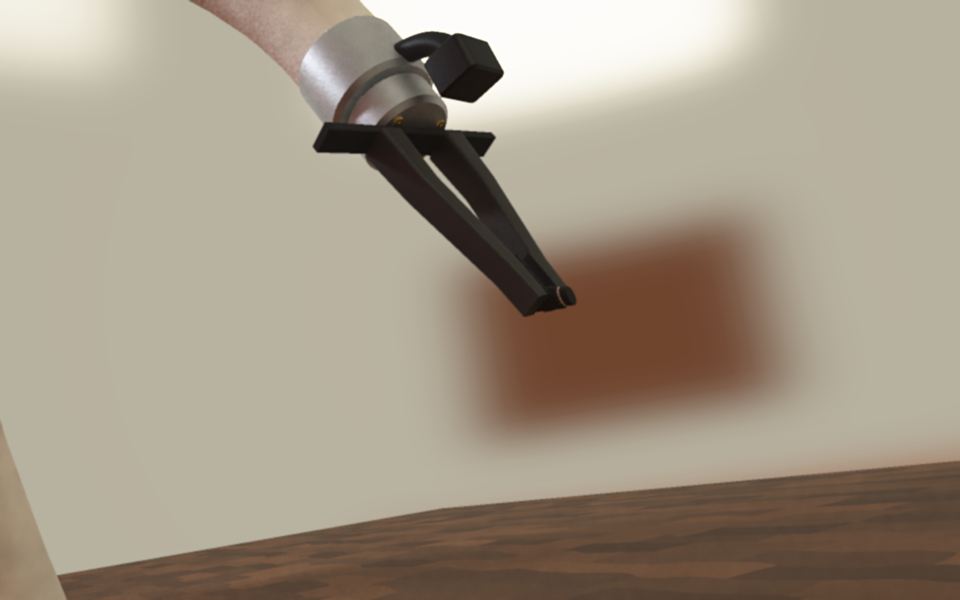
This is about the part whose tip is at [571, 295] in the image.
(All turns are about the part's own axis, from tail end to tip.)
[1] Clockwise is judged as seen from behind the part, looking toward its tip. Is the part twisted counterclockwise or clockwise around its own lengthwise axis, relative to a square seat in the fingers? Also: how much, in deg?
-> 32 deg clockwise

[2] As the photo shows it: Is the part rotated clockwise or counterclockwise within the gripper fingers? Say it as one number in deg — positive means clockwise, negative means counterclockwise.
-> -32

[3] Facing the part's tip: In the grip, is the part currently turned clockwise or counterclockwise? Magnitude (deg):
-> 32 deg counterclockwise

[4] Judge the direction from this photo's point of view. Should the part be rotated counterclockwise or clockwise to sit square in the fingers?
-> Clockwise
